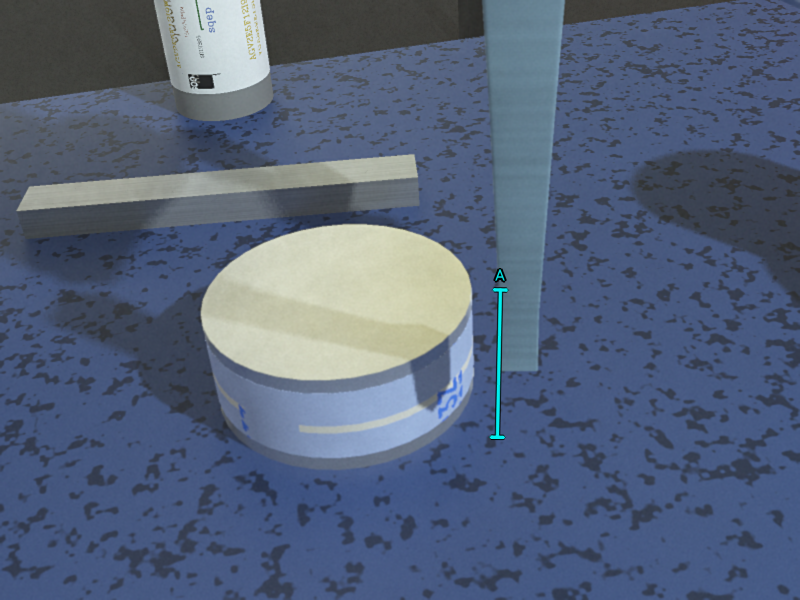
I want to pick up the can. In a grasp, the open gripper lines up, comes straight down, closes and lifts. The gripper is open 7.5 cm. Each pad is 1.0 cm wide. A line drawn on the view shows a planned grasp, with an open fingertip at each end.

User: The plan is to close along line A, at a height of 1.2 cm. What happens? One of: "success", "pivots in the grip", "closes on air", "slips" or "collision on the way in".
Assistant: closes on air
